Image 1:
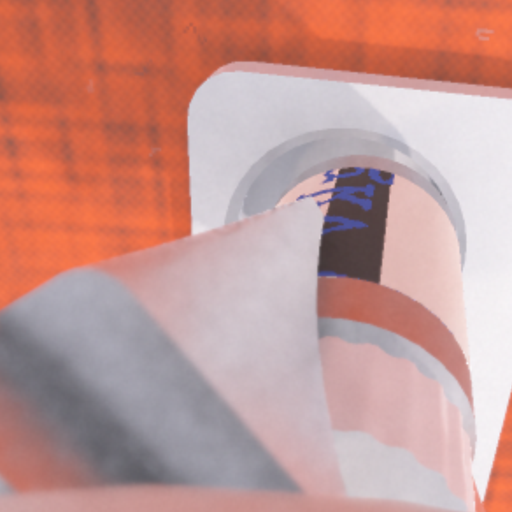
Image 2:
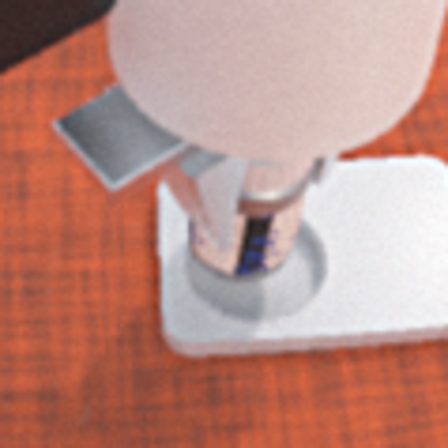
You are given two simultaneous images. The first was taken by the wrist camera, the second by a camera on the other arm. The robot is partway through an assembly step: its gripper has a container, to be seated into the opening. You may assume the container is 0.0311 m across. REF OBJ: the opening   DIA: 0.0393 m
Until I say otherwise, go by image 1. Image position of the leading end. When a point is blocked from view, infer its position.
(363, 242)

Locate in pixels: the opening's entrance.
(345, 250)

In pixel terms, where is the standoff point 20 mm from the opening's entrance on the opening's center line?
(340, 305)

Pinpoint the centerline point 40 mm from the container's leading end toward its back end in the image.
(337, 396)

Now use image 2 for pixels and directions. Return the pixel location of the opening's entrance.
(256, 260)

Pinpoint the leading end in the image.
(239, 239)

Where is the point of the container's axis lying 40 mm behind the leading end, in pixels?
(253, 165)

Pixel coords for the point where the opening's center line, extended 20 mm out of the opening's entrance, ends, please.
(260, 223)

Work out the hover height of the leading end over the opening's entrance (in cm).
0.8 cm

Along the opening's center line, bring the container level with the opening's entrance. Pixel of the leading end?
(238, 252)

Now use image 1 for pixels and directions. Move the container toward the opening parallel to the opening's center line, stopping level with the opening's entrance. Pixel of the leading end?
(363, 225)

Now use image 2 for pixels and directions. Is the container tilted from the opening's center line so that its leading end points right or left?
Left

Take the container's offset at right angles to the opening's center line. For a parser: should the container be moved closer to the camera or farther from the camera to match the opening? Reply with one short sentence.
It should be moved closer to the camera.

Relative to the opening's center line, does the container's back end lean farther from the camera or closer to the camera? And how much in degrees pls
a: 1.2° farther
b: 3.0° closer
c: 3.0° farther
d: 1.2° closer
b

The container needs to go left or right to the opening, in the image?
Right

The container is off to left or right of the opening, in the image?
Left
